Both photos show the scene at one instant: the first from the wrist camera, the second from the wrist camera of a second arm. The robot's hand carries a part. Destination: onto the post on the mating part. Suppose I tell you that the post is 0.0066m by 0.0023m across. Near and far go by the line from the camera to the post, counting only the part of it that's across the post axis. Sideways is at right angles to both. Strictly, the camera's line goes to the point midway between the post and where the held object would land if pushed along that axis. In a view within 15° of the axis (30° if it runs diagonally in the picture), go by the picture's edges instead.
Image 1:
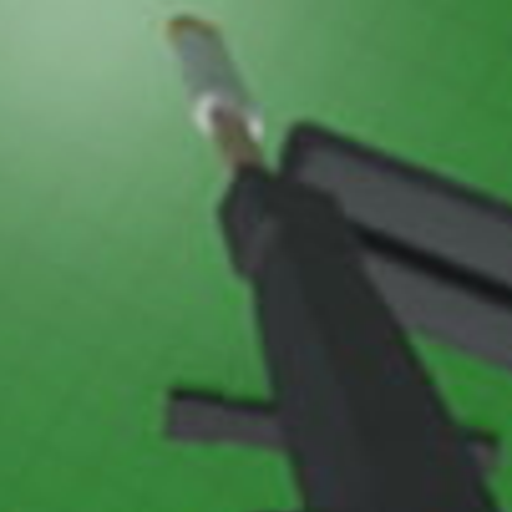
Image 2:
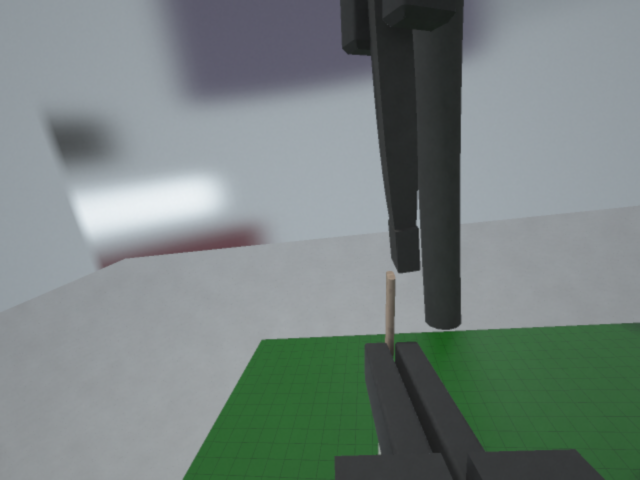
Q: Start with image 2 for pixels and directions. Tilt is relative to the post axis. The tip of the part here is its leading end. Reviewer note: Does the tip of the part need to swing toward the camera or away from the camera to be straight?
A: The tip needs to swing 7° toward the camera.
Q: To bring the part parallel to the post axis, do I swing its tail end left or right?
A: right
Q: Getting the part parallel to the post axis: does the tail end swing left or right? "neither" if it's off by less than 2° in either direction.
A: right
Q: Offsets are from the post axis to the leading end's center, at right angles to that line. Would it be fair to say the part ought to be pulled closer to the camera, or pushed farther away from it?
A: pulled
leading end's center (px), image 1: (275, 203)
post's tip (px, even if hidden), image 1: (280, 252)
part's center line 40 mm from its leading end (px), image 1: (364, 424)
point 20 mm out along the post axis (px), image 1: (308, 321)
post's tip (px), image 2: (390, 275)
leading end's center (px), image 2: (405, 264)
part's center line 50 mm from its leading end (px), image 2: (393, 87)
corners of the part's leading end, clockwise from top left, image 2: (390, 258), (411, 255), (421, 271), (398, 274)
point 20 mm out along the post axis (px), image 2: (392, 210)
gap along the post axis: 2 mm
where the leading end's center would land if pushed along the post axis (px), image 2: (404, 270)
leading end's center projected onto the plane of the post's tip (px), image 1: (272, 197)
